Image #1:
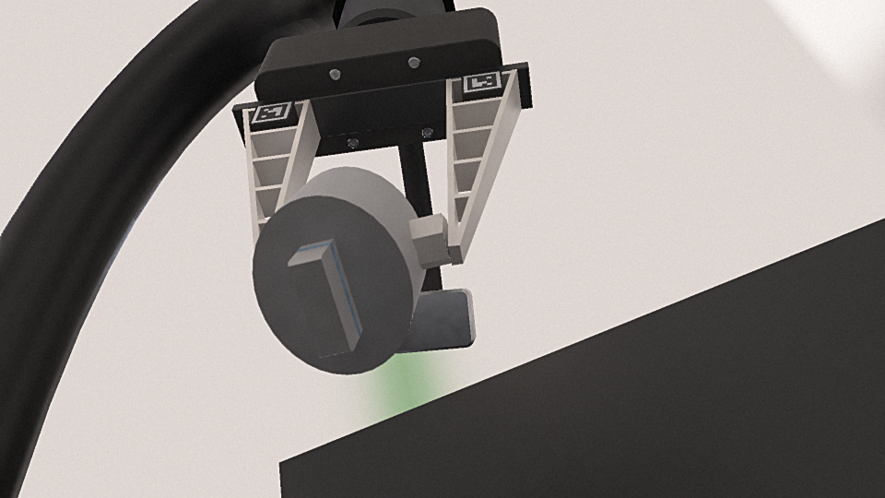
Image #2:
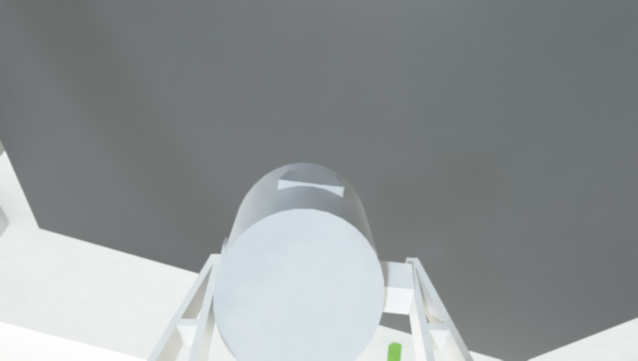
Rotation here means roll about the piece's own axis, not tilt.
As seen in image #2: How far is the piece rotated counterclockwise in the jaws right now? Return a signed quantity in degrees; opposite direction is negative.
-6

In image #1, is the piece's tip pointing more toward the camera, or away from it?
toward
